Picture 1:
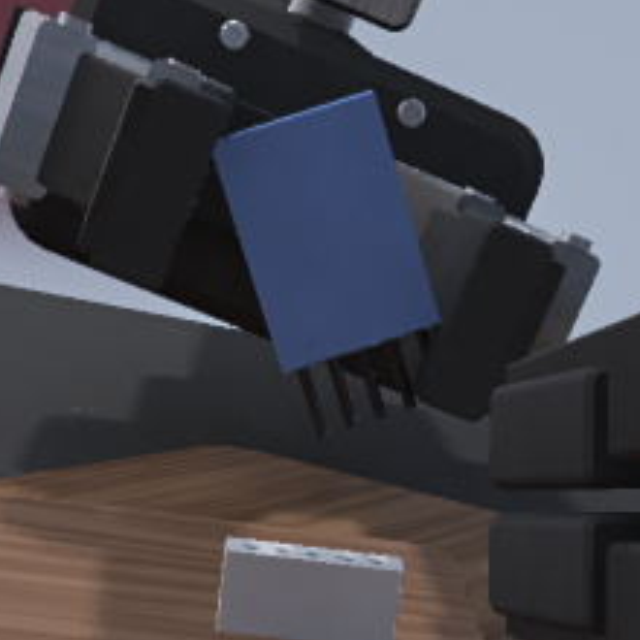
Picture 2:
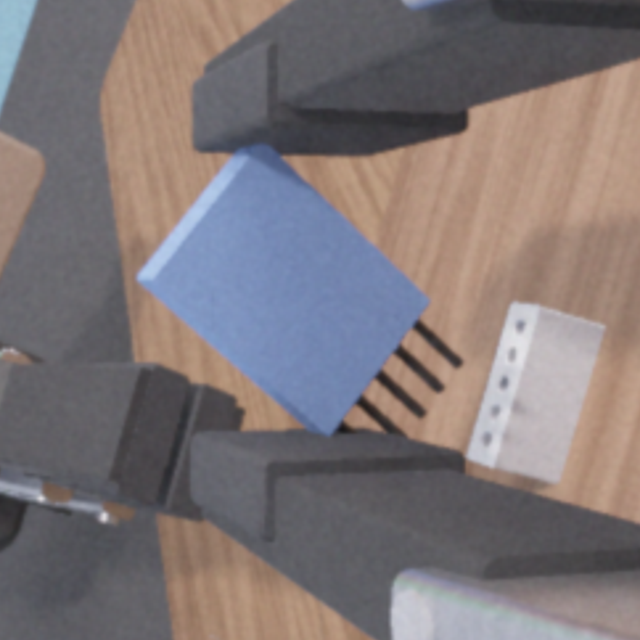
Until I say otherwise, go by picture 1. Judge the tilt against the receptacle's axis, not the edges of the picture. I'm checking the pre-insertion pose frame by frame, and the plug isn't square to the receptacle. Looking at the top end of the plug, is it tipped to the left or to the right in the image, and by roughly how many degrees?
To the left, about 25°

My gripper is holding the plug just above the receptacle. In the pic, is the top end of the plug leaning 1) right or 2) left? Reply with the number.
2

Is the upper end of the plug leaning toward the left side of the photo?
Yes

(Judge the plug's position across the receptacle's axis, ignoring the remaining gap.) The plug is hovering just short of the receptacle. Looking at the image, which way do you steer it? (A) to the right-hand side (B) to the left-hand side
B

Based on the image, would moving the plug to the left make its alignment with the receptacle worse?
No

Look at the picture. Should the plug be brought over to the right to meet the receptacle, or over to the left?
left

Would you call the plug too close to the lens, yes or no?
No

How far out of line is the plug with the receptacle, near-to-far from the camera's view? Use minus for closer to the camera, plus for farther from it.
+9.3 mm

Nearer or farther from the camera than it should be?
farther
